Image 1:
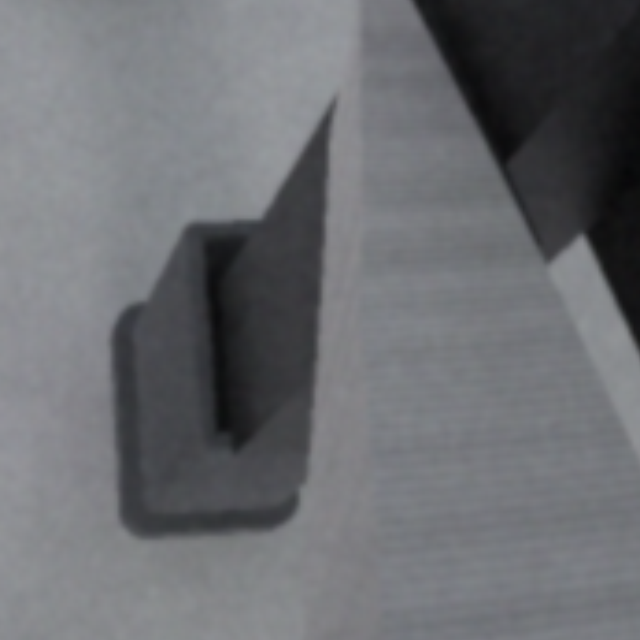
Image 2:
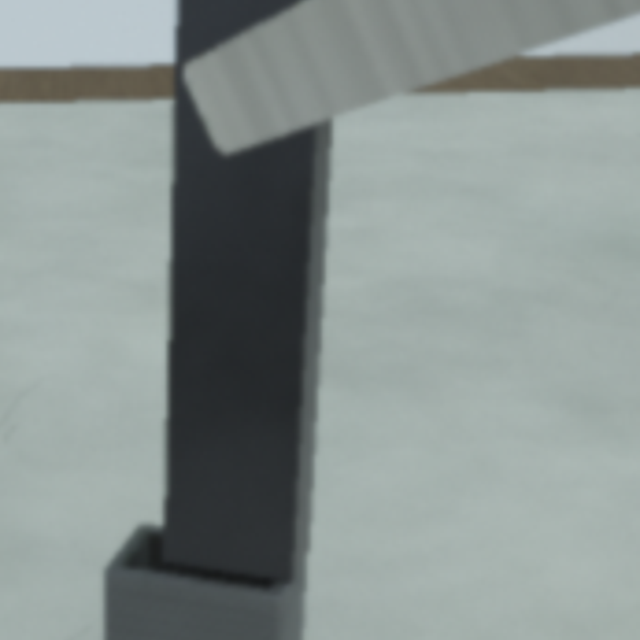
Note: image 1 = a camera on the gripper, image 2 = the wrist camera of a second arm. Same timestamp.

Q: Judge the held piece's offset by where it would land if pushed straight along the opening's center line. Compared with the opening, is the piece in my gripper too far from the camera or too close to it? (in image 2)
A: It's too close to the camera.
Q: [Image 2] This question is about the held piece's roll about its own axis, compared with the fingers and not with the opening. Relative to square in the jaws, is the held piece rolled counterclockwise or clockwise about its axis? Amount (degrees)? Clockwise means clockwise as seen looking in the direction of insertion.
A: 0 deg
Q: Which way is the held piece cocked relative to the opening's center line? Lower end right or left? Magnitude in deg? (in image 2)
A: 0 deg
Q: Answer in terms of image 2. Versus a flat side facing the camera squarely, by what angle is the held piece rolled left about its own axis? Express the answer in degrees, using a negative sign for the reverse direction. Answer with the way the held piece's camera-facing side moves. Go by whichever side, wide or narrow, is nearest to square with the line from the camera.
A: 13
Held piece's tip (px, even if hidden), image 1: (273, 369)
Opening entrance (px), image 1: (272, 330)
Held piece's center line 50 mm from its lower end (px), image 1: (458, 147)
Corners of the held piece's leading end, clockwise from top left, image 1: (226, 295), (306, 292), (321, 444), (238, 449)
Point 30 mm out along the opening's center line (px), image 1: (365, 209)
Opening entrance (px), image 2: (206, 557)
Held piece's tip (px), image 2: (236, 561)
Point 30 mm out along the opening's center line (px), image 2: (213, 317)
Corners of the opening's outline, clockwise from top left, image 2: (148, 528), (291, 549), (269, 588), (121, 565)
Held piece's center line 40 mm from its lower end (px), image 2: (249, 234)
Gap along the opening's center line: 0 mm
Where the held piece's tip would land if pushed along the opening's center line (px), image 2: (236, 563)
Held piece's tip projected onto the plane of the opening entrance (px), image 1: (273, 370)
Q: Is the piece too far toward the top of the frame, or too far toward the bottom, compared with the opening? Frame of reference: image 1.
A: Too far toward the bottom
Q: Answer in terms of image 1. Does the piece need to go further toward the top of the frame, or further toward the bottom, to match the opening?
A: Further toward the top
